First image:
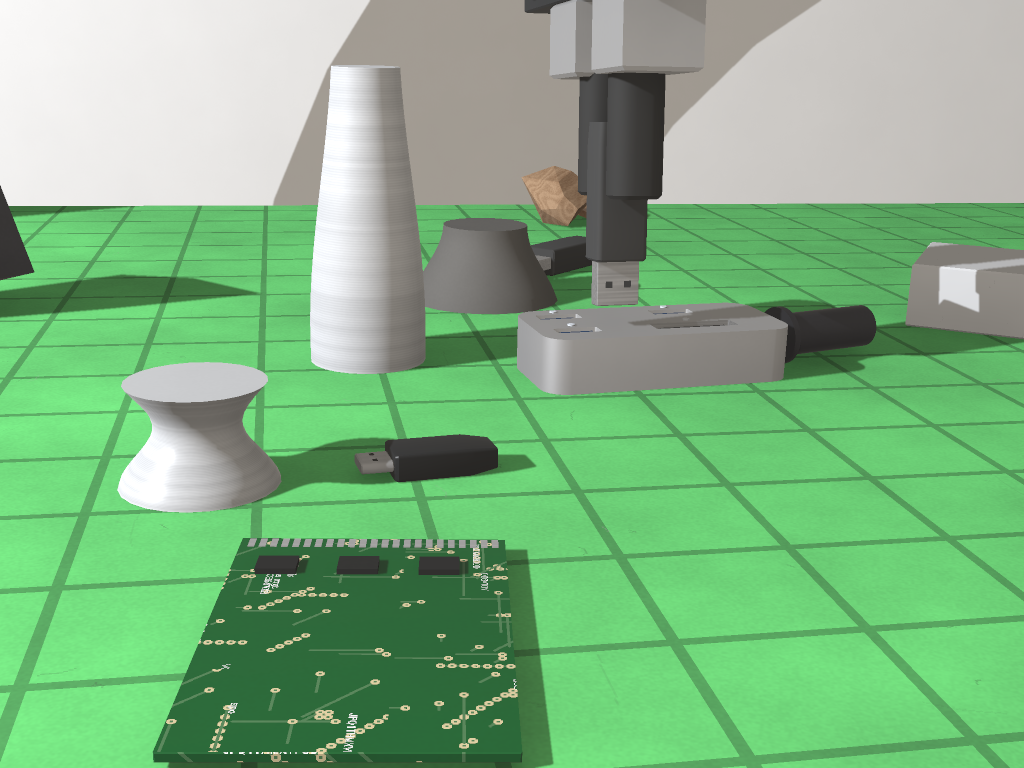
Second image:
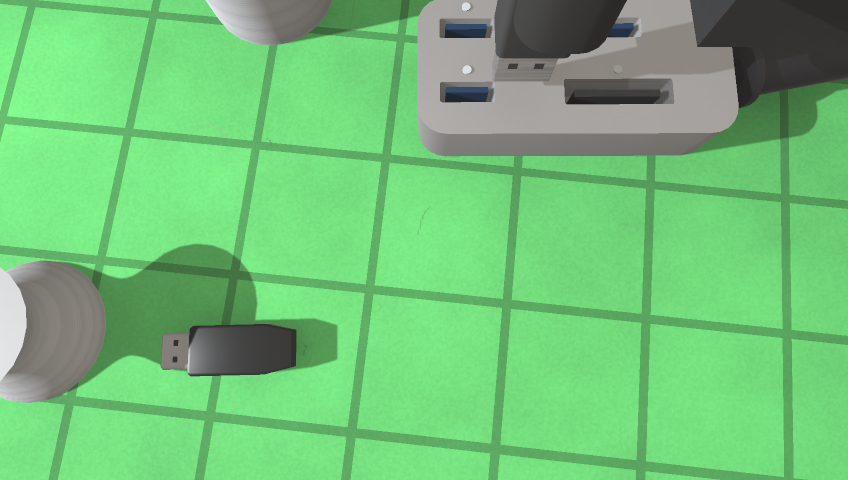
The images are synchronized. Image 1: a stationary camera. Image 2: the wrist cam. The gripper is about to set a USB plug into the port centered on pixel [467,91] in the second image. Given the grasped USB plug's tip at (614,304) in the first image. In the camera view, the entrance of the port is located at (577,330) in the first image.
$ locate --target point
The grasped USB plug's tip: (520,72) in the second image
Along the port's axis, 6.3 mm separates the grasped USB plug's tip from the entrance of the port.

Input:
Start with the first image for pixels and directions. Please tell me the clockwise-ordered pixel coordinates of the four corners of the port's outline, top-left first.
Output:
(552,328), (596,326), (602,331), (558,333)

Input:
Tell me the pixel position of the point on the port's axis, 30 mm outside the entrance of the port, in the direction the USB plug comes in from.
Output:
(582,218)

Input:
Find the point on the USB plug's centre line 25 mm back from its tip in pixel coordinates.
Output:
(616,211)

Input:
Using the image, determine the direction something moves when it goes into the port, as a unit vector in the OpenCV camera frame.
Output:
[-0.02, 0.96, 0.28]

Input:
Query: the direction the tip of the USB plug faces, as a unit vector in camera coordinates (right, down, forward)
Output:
[0.00, 0.98, 0.20]

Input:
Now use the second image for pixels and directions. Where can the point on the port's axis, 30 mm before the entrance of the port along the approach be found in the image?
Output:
(480,10)

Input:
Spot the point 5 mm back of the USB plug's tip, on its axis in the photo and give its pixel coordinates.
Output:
(524,58)

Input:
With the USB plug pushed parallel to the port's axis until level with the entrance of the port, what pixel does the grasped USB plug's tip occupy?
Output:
(515,86)

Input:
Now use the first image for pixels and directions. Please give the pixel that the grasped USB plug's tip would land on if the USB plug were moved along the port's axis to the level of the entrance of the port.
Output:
(613,326)

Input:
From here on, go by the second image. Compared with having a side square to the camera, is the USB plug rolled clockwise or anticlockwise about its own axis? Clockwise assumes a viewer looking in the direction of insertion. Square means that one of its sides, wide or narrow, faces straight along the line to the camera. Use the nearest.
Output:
Anticlockwise

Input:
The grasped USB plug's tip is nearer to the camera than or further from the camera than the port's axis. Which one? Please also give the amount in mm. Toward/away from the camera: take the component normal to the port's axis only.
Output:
Further, 4.1 mm

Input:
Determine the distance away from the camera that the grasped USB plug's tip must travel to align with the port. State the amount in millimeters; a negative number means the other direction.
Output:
-4.1

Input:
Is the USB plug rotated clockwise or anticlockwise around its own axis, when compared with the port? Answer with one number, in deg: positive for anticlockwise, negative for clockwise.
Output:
0

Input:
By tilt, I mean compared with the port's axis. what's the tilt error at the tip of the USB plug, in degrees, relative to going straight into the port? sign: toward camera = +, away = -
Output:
+5°

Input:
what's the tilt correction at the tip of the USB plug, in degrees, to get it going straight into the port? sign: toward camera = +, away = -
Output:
-5°
